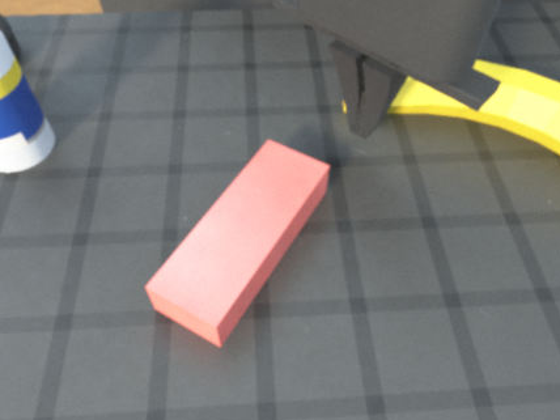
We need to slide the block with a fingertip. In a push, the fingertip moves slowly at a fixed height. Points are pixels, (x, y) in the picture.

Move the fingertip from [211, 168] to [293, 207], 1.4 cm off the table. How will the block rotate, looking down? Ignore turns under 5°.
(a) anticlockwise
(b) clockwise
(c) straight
b
